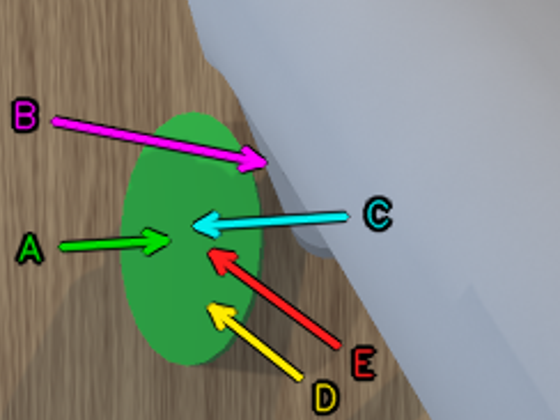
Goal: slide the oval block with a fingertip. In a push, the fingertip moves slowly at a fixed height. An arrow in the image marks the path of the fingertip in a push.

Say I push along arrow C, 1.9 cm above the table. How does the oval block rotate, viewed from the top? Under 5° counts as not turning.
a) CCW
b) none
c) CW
a
